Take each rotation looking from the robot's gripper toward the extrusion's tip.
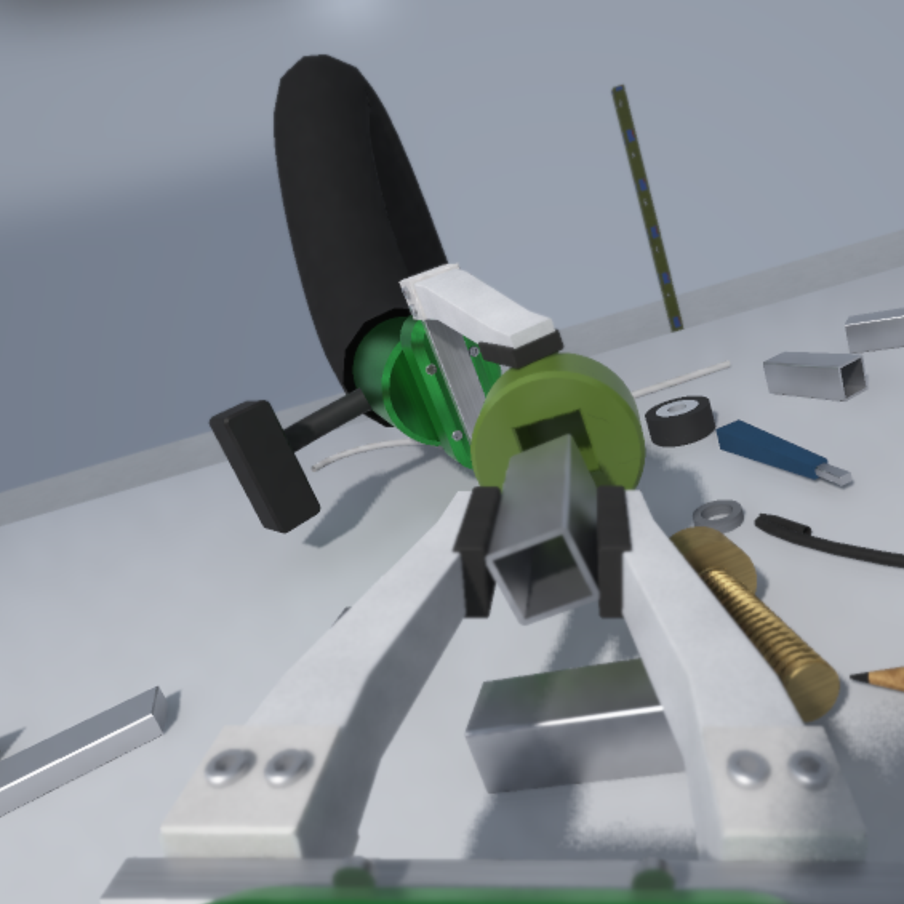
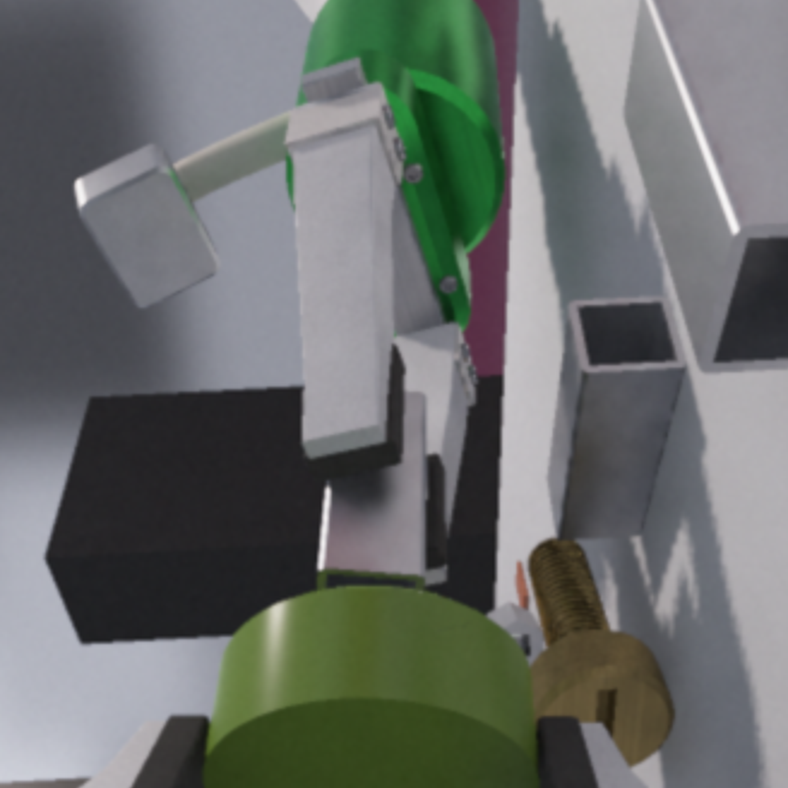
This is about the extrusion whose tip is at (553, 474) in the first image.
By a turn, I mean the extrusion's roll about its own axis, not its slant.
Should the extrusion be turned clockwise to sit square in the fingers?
yes
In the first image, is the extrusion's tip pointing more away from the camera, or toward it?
away
